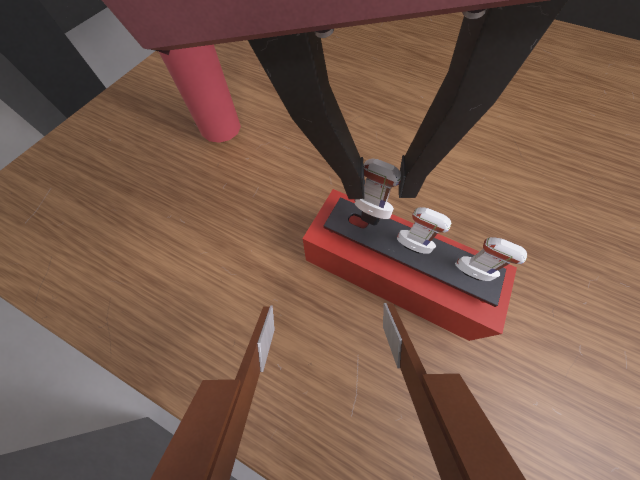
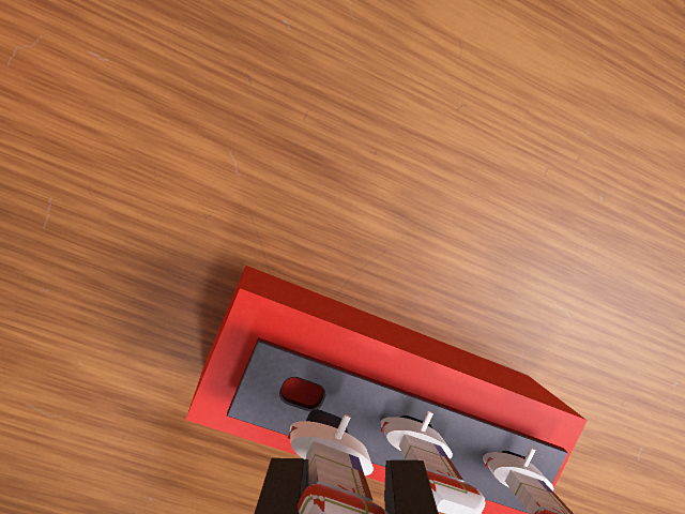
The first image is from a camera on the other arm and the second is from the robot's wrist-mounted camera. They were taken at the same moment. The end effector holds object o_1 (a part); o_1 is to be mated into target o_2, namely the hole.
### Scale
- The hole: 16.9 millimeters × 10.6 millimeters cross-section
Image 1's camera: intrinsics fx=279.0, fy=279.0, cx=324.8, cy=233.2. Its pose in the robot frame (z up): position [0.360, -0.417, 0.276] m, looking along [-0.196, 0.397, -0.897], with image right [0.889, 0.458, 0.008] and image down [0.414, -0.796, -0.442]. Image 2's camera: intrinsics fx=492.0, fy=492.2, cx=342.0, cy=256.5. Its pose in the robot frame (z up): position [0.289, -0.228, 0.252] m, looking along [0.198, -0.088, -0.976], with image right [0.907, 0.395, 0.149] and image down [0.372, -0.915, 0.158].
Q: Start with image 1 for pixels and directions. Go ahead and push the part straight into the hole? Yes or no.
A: No. Swing the part's rear end 2.2 degrees to the near side, pivoting on its leading end. Move the part 8.6 mm left and 4.0 mm to the far side. Then slide it straight in.
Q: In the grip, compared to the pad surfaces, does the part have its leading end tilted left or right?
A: left
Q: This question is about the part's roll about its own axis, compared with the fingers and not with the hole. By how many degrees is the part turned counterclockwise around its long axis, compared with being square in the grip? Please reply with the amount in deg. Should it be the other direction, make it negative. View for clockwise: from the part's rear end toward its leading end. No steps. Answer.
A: -24.0
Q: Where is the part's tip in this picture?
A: (369, 219)
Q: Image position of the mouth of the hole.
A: (358, 220)
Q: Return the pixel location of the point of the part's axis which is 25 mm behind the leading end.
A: (374, 200)
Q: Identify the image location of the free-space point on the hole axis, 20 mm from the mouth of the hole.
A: (361, 208)
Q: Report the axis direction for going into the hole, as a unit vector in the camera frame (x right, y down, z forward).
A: [-0.01, 0.44, 0.90]
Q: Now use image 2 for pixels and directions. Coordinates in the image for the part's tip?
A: (325, 423)
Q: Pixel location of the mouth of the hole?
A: (302, 394)
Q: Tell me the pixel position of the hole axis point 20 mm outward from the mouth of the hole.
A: (306, 418)
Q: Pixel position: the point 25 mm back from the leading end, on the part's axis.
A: (332, 457)
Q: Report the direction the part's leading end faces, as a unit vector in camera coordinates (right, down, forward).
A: [-0.13, -0.12, 0.98]
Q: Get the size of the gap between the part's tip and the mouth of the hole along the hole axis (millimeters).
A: 13.3
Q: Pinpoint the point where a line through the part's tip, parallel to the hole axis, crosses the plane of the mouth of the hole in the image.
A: (321, 406)
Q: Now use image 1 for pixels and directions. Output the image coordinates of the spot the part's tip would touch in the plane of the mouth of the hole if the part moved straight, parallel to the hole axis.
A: (367, 226)
